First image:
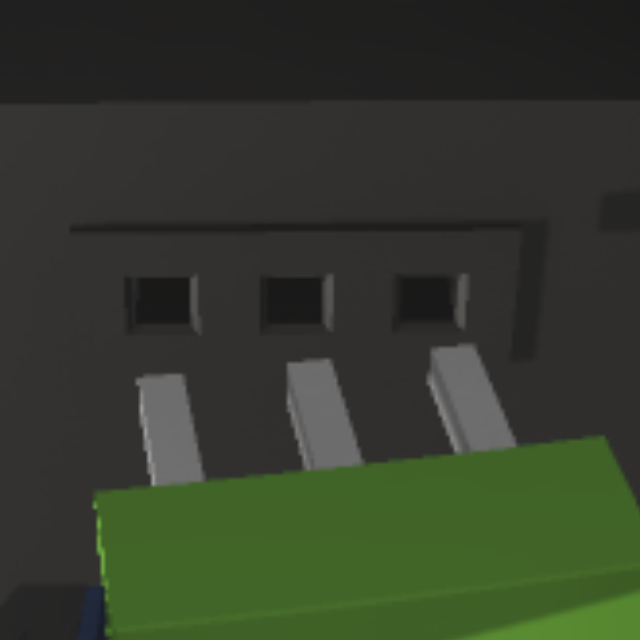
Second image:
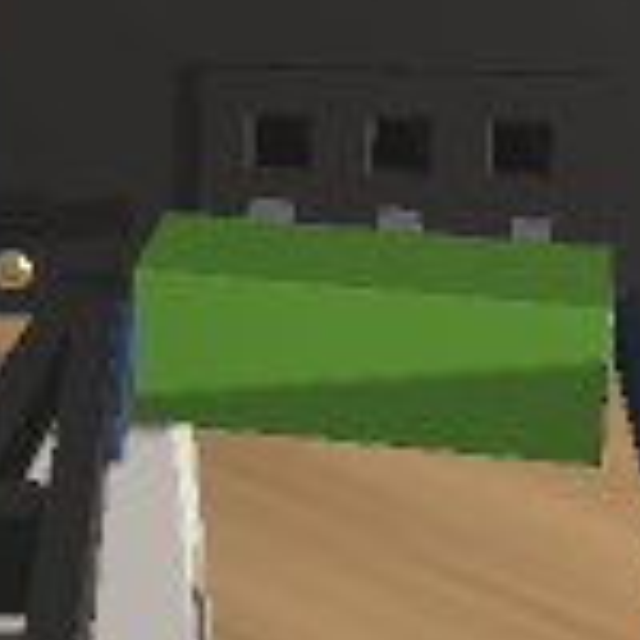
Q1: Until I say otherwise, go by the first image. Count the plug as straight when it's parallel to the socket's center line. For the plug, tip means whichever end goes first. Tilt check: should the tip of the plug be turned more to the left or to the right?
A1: right
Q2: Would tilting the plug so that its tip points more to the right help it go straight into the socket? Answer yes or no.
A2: yes
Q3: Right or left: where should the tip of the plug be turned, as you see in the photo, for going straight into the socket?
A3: right
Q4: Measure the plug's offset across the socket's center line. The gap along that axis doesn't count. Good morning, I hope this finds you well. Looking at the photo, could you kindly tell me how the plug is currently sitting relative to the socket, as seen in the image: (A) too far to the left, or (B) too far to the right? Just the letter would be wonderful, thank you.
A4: B
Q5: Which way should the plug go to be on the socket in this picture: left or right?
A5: left
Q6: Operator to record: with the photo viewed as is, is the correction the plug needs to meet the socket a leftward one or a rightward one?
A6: Leftward
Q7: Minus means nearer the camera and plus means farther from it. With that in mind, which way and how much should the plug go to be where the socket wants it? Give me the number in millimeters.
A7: +3.0 mm
